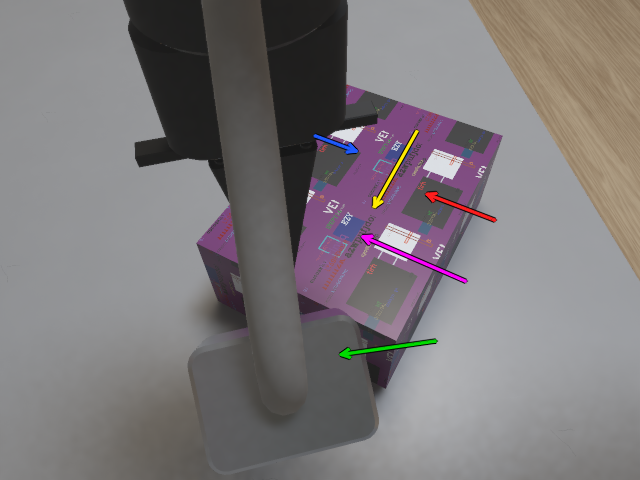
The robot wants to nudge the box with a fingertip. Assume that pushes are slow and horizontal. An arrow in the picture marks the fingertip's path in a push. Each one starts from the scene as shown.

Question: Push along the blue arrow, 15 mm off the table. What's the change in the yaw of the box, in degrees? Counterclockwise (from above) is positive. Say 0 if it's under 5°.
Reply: -14

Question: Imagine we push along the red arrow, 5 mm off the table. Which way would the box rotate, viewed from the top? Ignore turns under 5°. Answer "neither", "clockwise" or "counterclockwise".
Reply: counterclockwise
